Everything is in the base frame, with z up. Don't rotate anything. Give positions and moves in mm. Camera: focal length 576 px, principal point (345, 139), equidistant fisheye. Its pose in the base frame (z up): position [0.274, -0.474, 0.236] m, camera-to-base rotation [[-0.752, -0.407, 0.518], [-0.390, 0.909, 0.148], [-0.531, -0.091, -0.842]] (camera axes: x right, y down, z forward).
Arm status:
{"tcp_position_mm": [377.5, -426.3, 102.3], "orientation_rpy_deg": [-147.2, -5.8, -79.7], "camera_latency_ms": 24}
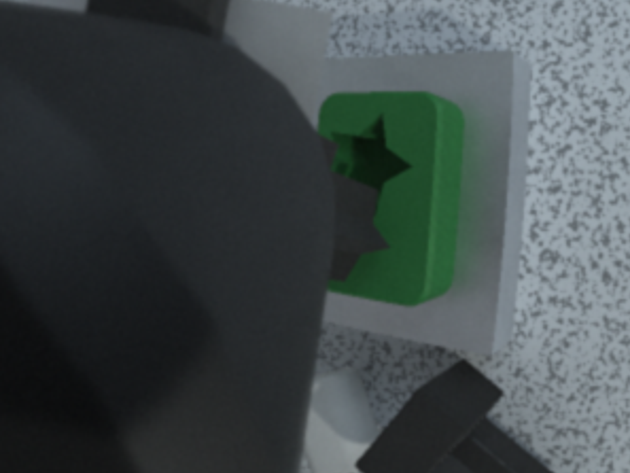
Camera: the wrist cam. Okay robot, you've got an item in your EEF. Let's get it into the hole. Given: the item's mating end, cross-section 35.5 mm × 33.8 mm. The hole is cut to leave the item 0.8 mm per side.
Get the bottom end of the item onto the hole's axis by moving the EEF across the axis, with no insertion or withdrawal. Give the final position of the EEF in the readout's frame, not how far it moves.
[385.8, -450.2, 102.3]
